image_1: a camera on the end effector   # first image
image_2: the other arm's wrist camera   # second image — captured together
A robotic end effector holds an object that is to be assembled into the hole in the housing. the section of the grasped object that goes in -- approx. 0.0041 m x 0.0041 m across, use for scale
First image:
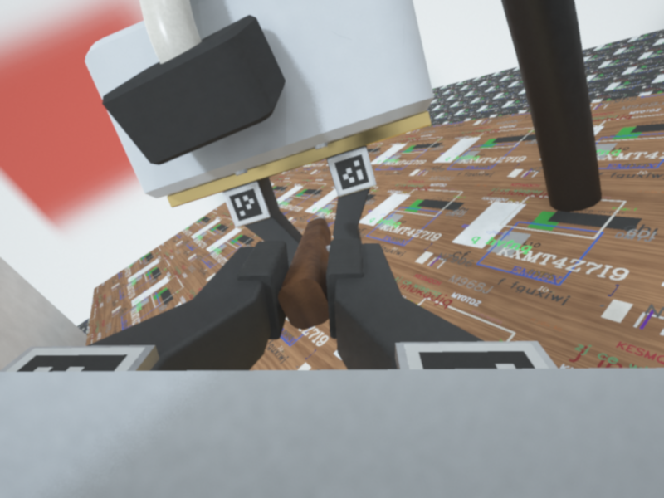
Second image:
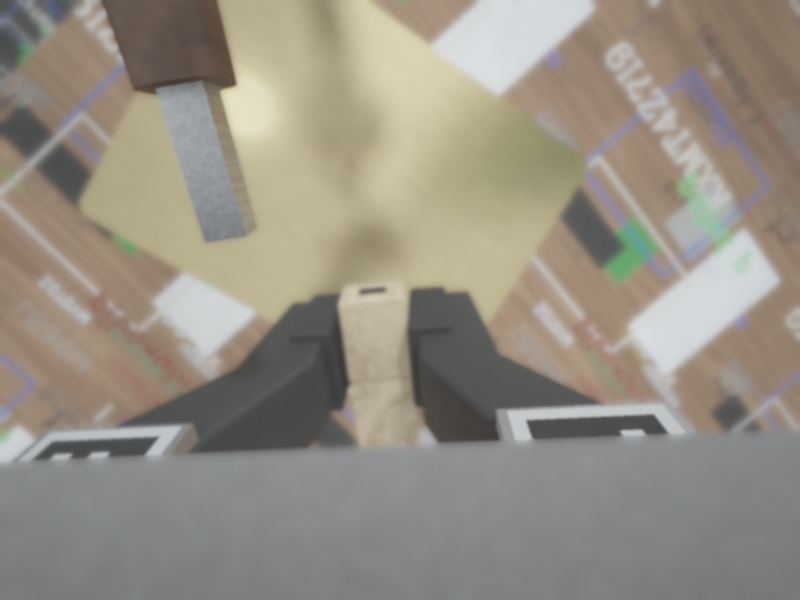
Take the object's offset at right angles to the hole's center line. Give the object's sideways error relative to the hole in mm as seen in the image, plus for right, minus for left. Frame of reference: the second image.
-16.4 mm

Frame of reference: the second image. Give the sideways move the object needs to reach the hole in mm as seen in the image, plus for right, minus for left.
+16.4 mm

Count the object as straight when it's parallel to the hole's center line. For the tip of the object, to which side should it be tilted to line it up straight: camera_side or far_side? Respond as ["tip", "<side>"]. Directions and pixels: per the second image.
["tip", "camera_side"]

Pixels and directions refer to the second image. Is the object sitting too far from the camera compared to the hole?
No

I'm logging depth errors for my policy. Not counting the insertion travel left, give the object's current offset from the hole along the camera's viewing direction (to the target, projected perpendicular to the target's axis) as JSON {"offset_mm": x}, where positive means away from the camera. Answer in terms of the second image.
{"offset_mm": -27.9}

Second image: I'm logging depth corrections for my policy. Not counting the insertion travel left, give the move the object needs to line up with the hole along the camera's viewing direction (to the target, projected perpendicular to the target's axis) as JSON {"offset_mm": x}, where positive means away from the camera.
{"offset_mm": 27.9}

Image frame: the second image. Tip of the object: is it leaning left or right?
Right.
